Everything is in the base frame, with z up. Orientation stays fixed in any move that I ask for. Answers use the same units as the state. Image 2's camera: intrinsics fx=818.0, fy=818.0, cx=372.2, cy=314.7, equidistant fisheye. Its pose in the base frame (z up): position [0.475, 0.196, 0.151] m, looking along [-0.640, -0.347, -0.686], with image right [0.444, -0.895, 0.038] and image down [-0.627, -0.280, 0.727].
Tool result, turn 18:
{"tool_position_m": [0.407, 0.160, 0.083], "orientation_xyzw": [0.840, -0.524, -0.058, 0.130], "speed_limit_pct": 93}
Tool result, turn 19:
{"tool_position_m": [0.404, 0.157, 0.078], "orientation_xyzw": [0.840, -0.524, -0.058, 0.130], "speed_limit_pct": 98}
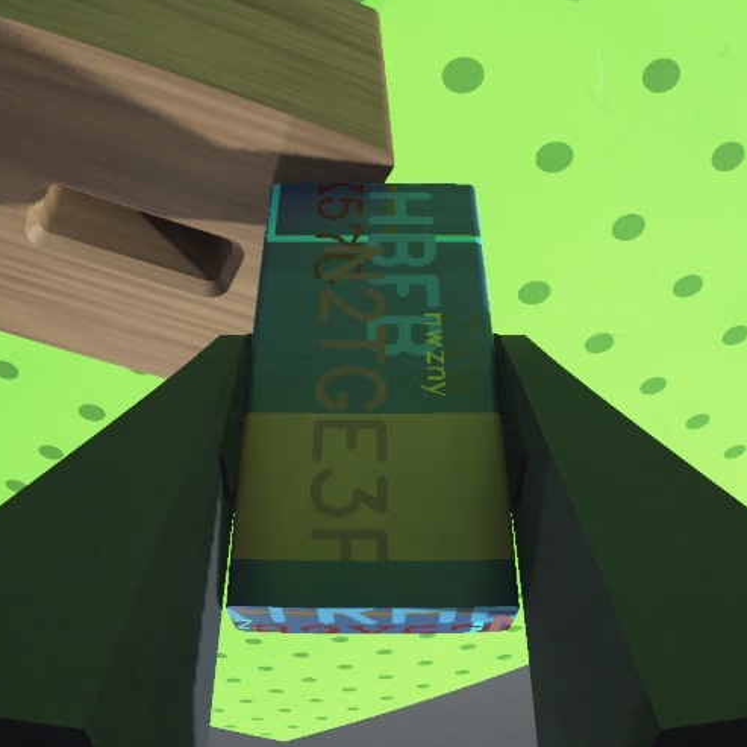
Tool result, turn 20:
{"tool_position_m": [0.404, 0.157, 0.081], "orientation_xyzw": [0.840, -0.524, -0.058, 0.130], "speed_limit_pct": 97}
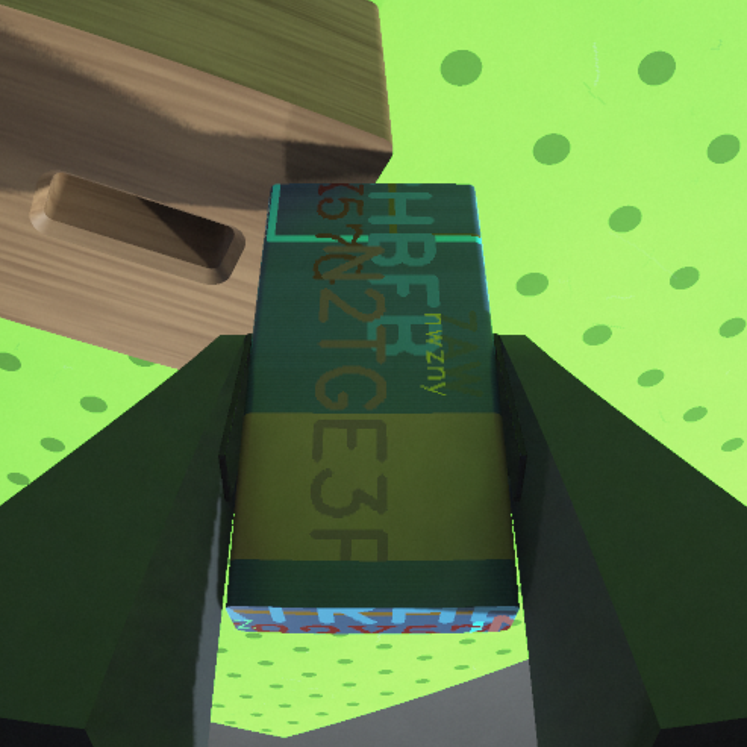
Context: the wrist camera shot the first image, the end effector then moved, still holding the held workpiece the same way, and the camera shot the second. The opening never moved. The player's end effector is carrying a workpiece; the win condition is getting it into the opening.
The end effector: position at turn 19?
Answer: [0.404, 0.157, 0.078]

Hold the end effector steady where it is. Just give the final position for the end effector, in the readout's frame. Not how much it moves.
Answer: [0.404, 0.157, 0.081]
